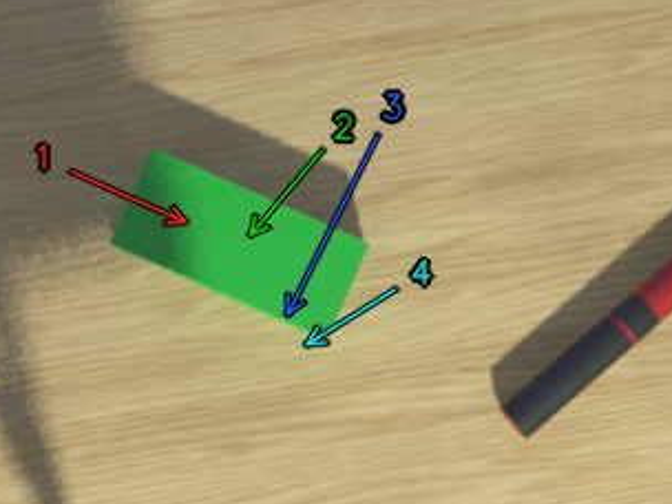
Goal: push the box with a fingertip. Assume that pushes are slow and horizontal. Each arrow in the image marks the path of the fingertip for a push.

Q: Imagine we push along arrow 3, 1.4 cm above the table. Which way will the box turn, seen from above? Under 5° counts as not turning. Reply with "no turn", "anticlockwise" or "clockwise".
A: clockwise
